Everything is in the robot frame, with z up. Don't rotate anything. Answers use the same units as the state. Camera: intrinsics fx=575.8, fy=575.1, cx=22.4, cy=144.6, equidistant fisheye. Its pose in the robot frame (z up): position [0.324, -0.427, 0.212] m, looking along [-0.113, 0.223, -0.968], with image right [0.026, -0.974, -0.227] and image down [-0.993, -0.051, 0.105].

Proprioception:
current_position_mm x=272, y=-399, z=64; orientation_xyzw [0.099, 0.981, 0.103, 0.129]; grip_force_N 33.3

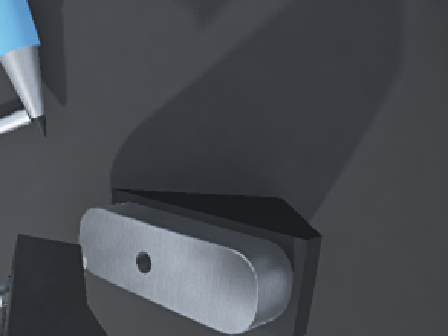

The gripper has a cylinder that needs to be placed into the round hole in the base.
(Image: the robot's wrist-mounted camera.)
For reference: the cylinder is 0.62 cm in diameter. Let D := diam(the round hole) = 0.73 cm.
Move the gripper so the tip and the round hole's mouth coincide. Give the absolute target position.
x=268, y=-418, z=51
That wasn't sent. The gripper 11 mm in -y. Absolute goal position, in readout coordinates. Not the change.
x=272, y=-410, z=64
